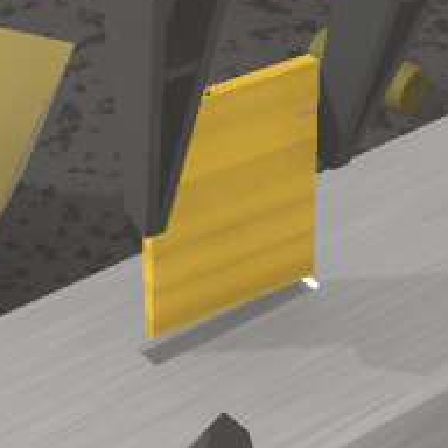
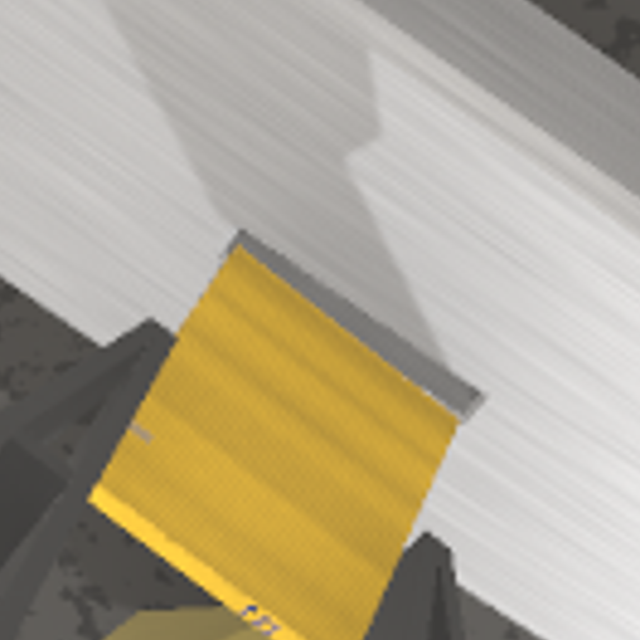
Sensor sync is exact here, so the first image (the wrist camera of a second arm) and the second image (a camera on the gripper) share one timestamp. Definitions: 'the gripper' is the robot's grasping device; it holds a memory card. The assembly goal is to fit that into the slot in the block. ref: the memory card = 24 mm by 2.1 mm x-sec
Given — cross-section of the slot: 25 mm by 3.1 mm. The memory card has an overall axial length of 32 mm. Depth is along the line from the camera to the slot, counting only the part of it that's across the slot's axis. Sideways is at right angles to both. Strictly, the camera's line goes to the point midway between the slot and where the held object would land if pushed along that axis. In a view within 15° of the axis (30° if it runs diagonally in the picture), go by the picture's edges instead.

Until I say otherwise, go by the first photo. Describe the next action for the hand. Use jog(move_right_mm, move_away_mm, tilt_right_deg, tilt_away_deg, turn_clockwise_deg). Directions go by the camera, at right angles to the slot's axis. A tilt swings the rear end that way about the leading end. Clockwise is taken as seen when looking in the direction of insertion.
jog(-0.1, 0.1, 1, -2, -4)
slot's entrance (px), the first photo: [230, 316]
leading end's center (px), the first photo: [231, 302]
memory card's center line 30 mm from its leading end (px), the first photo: [231, 98]
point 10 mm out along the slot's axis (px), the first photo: [231, 252]
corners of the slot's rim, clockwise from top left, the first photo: [142, 348], [299, 273], [313, 285], [157, 361]
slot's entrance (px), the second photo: [350, 326]
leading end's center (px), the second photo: [343, 339]
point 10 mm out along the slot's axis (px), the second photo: [316, 391]
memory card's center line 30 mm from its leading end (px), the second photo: [219, 565]
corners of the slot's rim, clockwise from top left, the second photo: [238, 231], [479, 396], [460, 418], [221, 255]
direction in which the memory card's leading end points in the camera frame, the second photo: [0.18, -0.50, 0.85]
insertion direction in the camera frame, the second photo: [0.14, -0.48, 0.87]
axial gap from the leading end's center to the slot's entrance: 2 mm
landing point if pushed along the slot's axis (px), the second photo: [351, 325]
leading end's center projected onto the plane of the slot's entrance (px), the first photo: [231, 316]
